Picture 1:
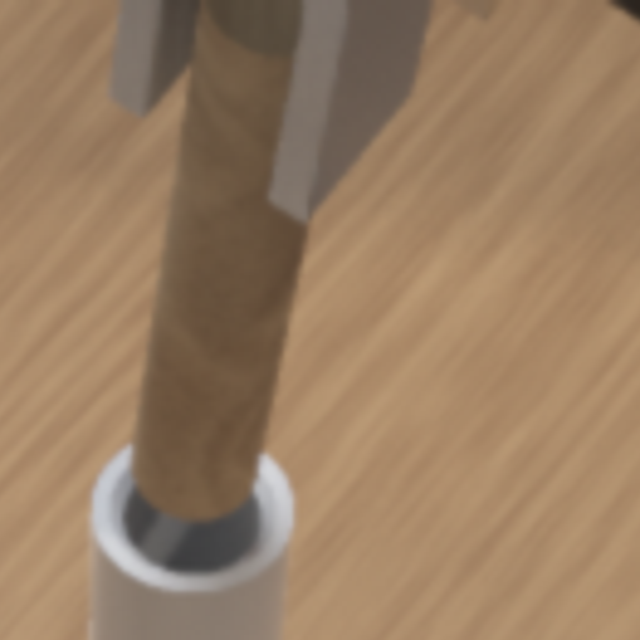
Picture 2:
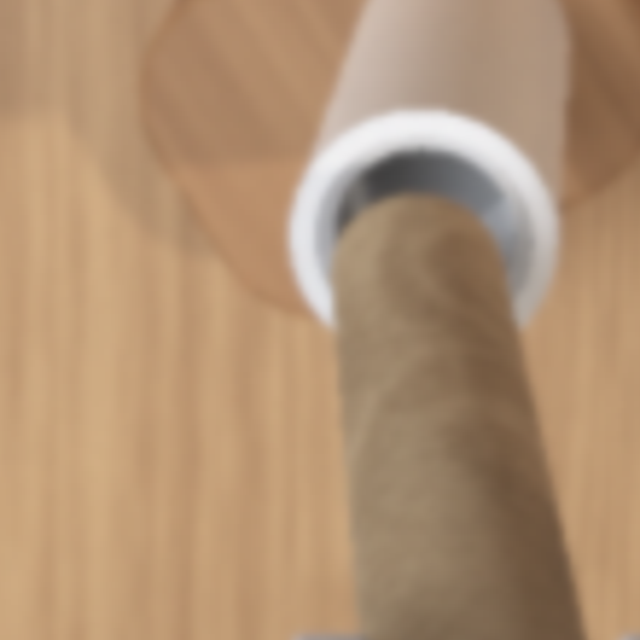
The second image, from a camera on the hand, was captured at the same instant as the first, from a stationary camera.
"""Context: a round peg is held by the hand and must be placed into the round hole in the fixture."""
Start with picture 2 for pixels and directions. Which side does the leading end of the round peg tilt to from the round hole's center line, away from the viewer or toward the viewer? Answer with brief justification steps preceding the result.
Leading end at (416, 274)
30 mm back along its center line: (448, 488)
If it were straight, that would be at (382, 445)
The difference has a component of 30.2 px away from the viewer
At about 16.74 px/mm, that's 30.2 / 16.74 = 1.8 mm
Its tail end leans asin(1.8 / 30) = 3° that way, so its leading end points toward the viewer
Answer: toward

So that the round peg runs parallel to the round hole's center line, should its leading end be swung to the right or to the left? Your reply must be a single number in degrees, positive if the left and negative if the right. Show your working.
Leading end at (416, 274)
30 mm back along its center line: (448, 488)
If it were straight, that would be at (382, 445)
The difference has a component of 74.4 px to the right
At about 18.0 px/mm, that's 74.4 / 18.0 = 4.1 mm
Its tail end leans asin(4.1 / 30) = 8° that way, so its leading end points to the left
Answer: -8

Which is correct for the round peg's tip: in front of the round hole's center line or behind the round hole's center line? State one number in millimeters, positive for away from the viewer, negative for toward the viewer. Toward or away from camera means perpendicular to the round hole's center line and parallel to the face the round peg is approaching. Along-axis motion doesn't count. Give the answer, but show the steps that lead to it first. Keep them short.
Picture 2: leading end at (416, 274), round hole at (423, 240)
Picture 1: leading end at (194, 463), round hole at (192, 509)
Let g be the gap along the axis, d the offset away from picture 2's camera, and s the offset to the right in picture 2
s ≈ 0.0 mm
In picture 2 it looks 2.3 mm out along the axis: 0.31 g + 0.95 d = 2.3
In picture 1 it looks 4.0 mm out along the axis: 0.59 g - 0.6 d - 0.54 s = 4.0
Solving: g = 6.9 mm, d = 0.2 mm
Answer: 0.2
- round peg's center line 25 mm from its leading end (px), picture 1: (221, 316)
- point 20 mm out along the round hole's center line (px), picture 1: (200, 369)
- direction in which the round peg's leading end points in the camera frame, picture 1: [-0.04, 0.35, 0.94]
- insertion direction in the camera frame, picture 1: [0.01, 0.48, 0.88]
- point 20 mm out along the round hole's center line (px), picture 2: (403, 339)
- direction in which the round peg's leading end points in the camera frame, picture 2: [0.00, -0.31, 0.95]
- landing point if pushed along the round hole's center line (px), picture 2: (423, 242)
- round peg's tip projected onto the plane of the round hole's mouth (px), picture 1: (191, 510)
